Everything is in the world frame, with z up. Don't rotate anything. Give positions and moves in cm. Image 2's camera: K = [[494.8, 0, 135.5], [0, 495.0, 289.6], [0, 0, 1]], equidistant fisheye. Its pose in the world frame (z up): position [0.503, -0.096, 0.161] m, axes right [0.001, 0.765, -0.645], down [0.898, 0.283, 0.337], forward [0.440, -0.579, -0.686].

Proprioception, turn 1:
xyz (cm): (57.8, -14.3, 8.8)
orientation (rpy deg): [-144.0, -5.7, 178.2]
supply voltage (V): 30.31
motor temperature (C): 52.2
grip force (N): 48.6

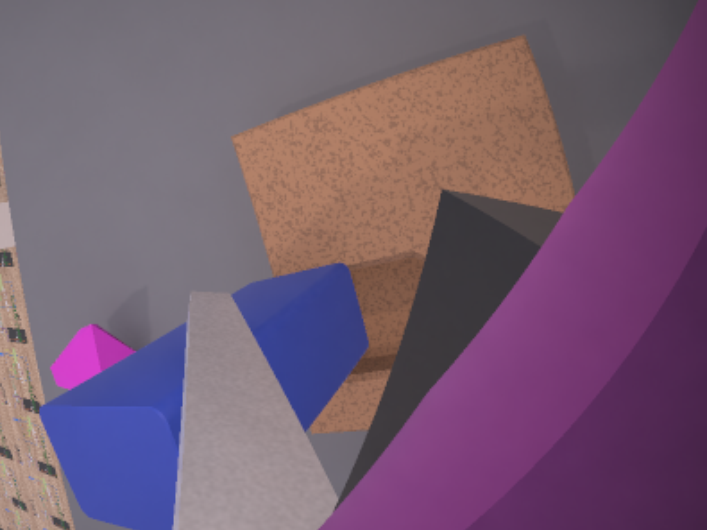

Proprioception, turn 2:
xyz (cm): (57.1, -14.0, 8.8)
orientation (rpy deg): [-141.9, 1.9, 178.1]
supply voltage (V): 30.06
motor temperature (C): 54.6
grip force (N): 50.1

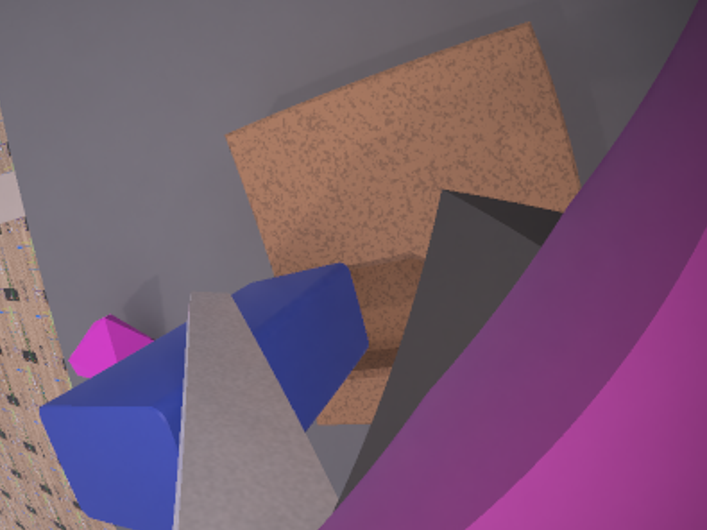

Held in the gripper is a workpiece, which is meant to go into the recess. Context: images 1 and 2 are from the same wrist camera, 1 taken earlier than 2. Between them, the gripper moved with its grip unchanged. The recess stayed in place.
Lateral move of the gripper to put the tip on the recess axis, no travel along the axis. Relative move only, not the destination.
(-0.3, 2.0, 0.0)
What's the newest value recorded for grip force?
50.1 N
